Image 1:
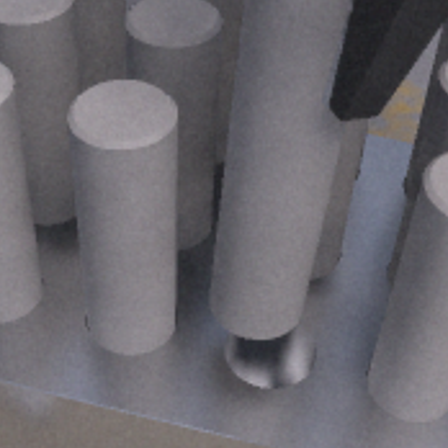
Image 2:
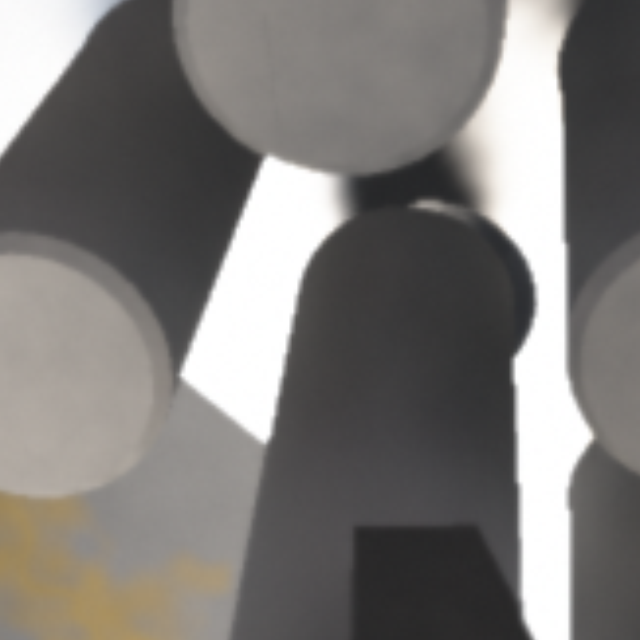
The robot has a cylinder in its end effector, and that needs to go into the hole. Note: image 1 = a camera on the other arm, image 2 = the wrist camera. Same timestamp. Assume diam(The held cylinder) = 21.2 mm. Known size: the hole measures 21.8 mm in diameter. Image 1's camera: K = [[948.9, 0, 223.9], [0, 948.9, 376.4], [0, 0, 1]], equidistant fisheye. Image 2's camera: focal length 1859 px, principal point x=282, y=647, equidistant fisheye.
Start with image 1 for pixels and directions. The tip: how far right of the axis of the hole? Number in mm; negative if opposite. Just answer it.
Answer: -4.8

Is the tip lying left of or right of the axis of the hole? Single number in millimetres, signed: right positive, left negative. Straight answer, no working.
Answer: -4.8

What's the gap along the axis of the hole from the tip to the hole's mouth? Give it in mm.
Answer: 11.8 mm

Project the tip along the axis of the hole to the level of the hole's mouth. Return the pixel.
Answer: x=251, y=337

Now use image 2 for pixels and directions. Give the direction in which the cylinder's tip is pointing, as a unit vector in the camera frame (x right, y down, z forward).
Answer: [0.09, -0.59, 0.80]

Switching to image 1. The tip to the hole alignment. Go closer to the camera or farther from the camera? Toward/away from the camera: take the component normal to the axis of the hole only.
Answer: closer

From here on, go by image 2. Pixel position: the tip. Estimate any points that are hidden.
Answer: x=405, y=301

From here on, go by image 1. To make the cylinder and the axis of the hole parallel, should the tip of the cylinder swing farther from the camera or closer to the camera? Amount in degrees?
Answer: farther, 0.6°

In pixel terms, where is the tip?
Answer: x=255, y=305

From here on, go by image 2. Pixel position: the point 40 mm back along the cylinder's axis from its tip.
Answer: x=388, y=520

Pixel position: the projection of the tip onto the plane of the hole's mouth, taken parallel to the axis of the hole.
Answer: x=413, y=253

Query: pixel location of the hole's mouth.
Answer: x=434, y=299

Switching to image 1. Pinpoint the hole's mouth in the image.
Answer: x=270, y=350

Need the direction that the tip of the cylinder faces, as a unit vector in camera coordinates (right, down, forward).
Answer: [-0.09, 0.58, 0.81]

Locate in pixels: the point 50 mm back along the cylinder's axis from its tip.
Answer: x=284, y=137

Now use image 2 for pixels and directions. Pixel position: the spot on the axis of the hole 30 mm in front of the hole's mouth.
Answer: x=415, y=438

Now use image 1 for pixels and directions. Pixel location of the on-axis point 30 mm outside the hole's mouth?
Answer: x=282, y=264
